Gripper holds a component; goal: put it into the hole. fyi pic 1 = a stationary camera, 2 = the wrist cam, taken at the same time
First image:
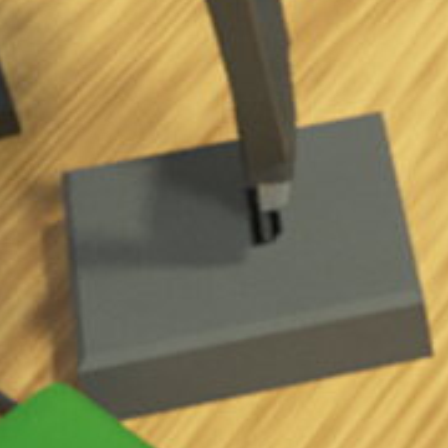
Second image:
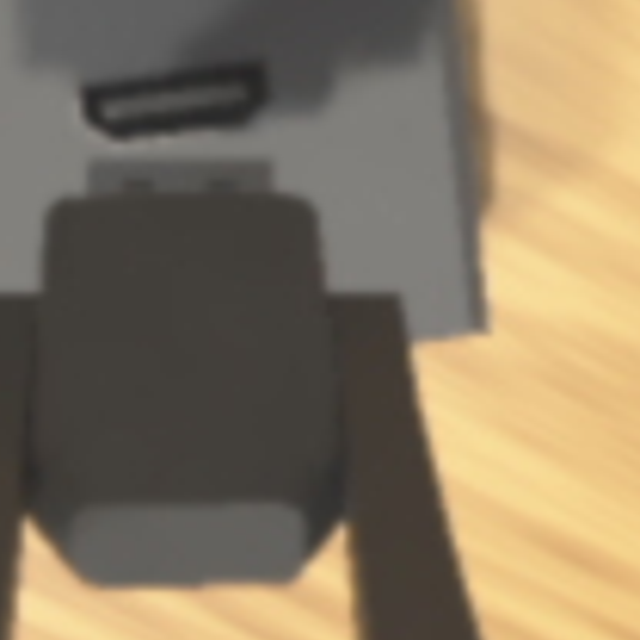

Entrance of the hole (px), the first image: (263, 214)
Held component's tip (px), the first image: (275, 182)
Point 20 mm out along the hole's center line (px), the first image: (245, 135)
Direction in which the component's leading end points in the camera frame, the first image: [-0.02, 0.73, 0.68]
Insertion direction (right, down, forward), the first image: [0.03, 0.72, 0.69]
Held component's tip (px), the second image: (180, 183)
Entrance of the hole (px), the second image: (173, 105)
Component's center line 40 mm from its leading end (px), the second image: (186, 491)
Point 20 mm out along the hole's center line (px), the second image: (173, 220)
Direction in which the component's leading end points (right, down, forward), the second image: [-0.01, -0.53, 0.85]
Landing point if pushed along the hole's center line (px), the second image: (180, 143)
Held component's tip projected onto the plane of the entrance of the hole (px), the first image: (282, 210)

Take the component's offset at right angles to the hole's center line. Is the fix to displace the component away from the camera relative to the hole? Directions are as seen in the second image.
No

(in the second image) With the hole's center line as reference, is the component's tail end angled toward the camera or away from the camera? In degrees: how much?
Away, 3 degrees

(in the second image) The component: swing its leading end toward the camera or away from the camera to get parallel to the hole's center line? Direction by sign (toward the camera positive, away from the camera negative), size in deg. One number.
-3

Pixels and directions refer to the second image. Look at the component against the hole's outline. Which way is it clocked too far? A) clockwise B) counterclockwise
A

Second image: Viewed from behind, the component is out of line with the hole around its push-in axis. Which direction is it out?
Clockwise

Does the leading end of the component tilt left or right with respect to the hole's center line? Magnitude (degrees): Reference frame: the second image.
Left, 1 degree

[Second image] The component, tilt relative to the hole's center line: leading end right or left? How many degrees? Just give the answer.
Left, 1 degree
